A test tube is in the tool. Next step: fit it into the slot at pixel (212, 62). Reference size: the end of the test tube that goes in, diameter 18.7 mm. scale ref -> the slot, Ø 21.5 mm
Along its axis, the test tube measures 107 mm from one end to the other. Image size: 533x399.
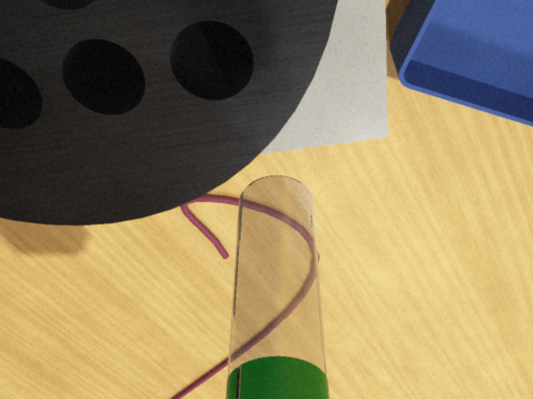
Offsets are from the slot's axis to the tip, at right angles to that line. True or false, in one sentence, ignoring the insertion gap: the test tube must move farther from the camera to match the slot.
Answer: False, it must not move farther from the camera.
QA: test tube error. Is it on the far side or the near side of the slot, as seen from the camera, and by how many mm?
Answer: Far side, 22 mm
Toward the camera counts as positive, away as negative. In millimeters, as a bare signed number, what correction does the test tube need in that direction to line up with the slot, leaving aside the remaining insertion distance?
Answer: 22
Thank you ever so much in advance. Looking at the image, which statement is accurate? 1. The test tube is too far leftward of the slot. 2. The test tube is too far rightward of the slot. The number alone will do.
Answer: 2
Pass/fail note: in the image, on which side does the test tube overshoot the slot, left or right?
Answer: Right
